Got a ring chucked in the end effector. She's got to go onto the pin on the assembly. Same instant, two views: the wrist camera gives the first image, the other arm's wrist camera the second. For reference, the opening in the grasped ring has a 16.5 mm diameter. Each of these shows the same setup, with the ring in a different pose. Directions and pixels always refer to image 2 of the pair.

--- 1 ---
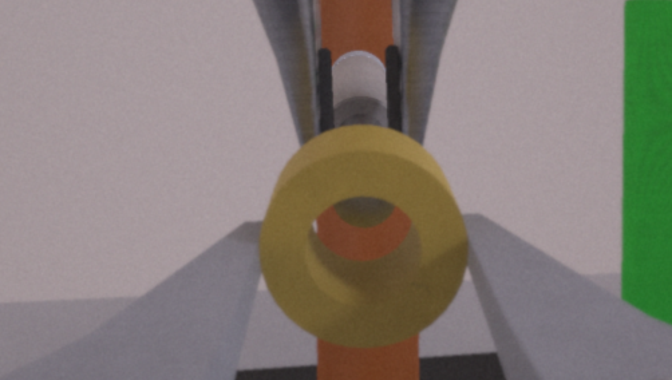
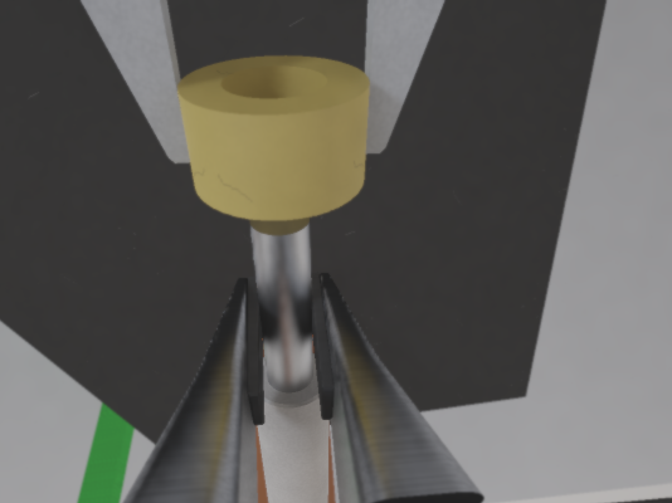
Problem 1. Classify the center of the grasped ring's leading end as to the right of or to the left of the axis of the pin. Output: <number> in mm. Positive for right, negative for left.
+0.5
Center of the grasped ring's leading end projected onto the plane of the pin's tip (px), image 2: (282, 219)
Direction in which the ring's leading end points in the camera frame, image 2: [0.01, 0.76, 0.65]
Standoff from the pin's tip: 8.3 mm

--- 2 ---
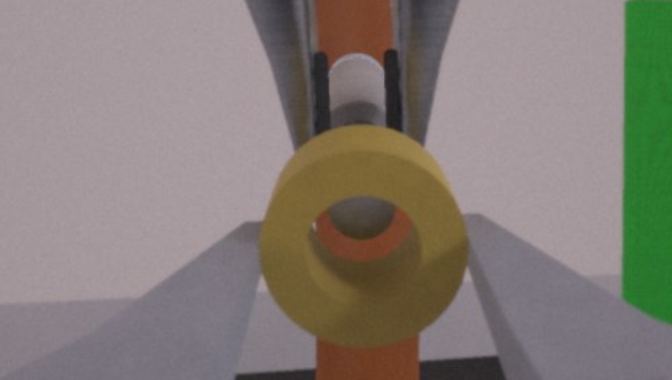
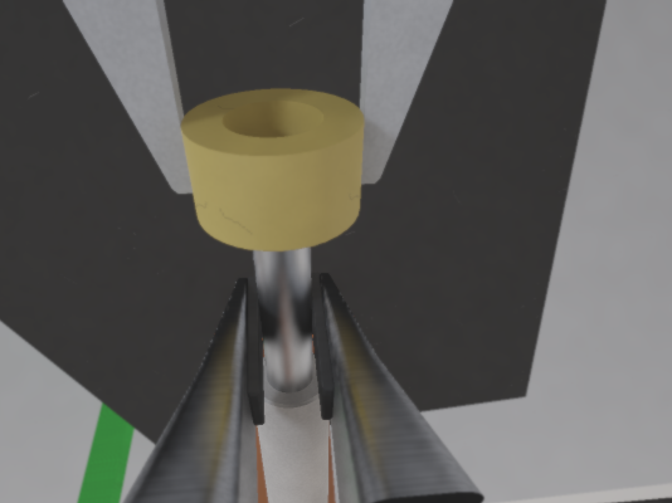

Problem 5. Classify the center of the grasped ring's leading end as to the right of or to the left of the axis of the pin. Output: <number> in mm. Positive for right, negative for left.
0.0
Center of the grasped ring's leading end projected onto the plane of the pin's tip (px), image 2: (279, 219)
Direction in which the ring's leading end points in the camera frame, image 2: [0.01, 0.76, 0.65]
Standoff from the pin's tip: 2.7 mm

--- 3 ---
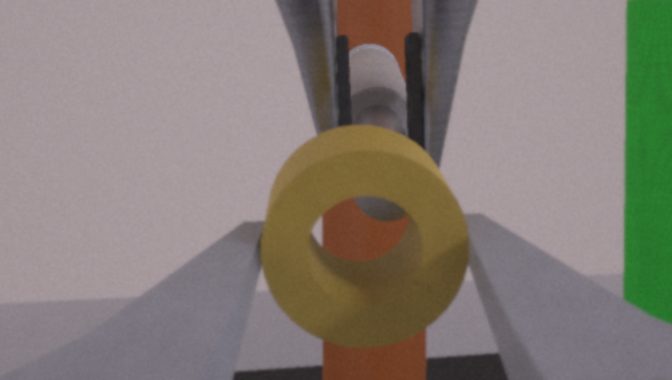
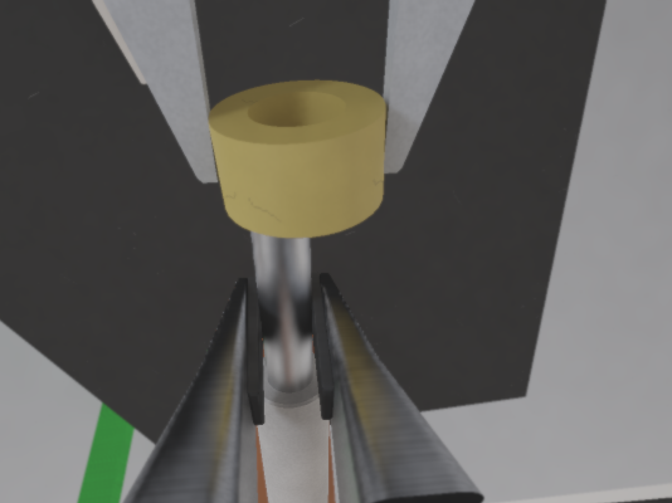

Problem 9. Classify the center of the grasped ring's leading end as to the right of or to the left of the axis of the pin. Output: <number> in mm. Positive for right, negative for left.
+4.7
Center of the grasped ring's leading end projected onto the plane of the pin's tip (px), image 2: (304, 210)
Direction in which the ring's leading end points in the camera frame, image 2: [0.06, 0.76, 0.65]
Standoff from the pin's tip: 3.1 mm
